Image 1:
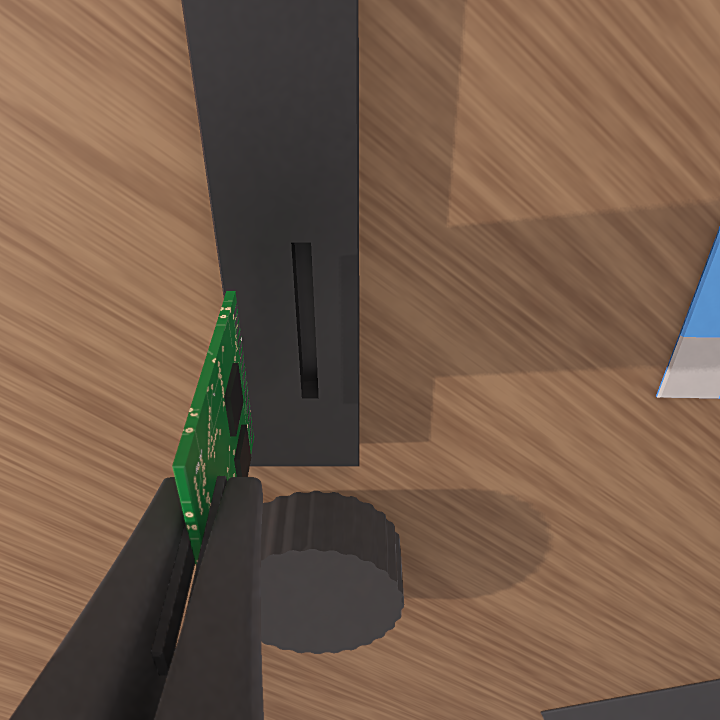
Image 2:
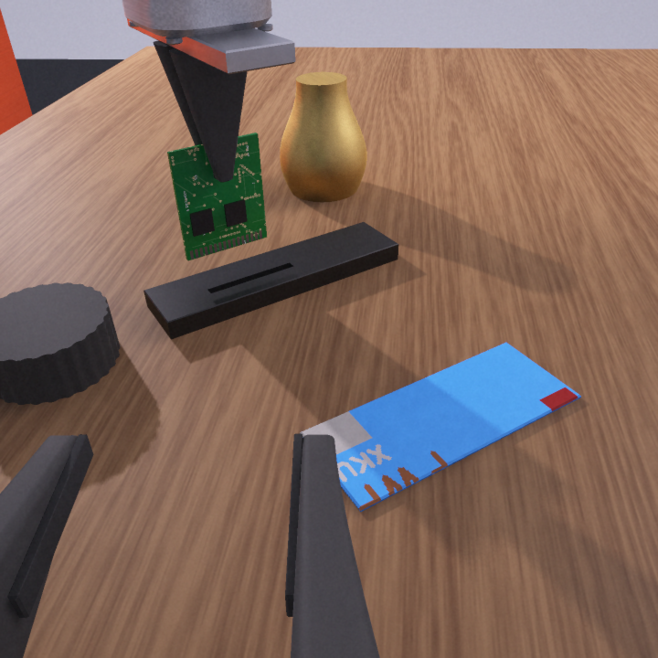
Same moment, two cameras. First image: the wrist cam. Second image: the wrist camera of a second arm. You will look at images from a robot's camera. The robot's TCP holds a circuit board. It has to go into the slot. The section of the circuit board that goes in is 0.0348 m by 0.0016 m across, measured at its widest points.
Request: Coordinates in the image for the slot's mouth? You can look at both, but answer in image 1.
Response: [306, 326]
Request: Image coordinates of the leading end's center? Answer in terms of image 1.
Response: [241, 369]
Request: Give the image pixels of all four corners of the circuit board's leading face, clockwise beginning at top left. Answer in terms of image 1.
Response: [226, 290], [235, 290], [254, 436], [246, 436]
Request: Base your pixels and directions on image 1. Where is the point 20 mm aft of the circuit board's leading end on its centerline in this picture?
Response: [224, 441]
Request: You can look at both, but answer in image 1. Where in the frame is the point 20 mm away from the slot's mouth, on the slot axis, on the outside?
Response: [298, 389]
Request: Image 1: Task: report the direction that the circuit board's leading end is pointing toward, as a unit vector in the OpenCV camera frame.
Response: [0.00, -0.60, 0.80]
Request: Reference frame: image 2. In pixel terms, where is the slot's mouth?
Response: [251, 277]
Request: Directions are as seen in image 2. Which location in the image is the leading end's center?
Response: [227, 248]
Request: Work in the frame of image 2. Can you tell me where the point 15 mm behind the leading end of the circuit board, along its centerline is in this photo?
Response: [223, 213]
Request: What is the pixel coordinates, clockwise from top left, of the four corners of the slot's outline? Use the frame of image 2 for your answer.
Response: [207, 289], [289, 262], [293, 266], [211, 293]
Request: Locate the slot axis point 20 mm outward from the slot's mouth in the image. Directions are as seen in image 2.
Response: [246, 232]
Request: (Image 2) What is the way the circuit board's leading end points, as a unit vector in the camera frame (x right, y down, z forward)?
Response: [0.02, 0.81, 0.59]
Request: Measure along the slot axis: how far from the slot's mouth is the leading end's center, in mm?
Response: 9.0 mm
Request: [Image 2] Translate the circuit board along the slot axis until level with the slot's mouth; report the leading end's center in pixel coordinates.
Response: [230, 267]
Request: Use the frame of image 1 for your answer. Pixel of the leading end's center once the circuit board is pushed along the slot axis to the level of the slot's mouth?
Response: [247, 342]
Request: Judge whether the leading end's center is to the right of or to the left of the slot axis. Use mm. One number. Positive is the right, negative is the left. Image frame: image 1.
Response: -10.9
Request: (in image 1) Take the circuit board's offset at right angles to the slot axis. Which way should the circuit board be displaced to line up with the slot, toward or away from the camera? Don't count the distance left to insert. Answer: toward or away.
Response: toward
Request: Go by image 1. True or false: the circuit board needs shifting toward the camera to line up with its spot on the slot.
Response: True
